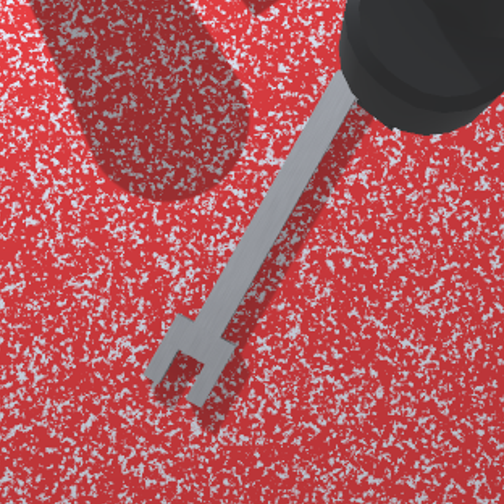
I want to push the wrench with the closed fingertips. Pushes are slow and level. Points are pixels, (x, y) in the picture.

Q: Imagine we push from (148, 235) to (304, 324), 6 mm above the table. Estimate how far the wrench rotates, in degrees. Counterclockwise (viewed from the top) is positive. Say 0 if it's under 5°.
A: 29
